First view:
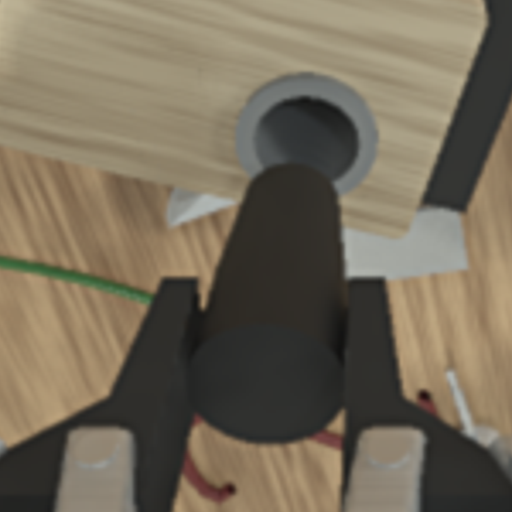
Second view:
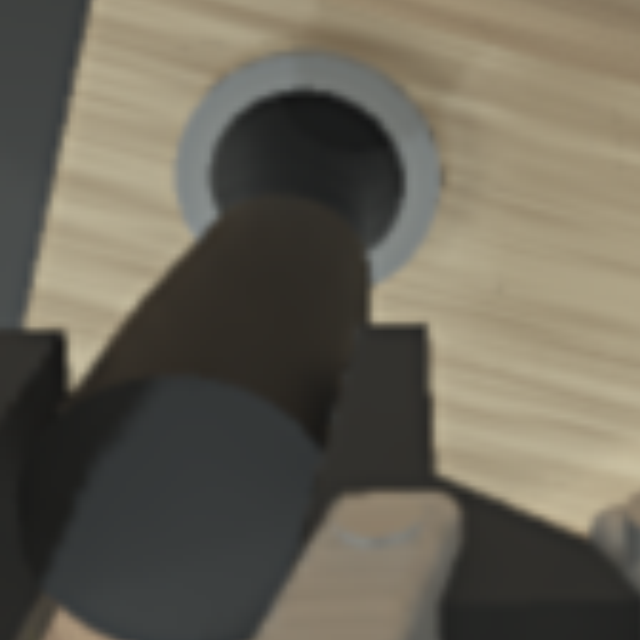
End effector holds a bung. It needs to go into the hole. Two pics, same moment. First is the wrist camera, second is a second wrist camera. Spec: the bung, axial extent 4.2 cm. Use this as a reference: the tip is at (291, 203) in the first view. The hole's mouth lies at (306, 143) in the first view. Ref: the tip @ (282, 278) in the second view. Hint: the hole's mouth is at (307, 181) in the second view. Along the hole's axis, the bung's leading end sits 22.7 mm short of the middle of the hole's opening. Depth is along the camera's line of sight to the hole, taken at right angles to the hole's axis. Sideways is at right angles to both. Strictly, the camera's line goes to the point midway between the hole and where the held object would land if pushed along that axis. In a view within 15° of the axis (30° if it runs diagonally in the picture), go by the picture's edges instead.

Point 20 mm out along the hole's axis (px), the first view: (299, 202)
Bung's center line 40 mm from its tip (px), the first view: (267, 377)
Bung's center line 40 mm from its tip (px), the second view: (185, 506)
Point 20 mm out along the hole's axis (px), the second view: (276, 251)
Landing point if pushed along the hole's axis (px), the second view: (317, 196)
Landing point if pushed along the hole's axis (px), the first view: (301, 136)
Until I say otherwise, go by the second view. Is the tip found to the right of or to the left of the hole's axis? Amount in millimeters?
Right, 1.5 mm
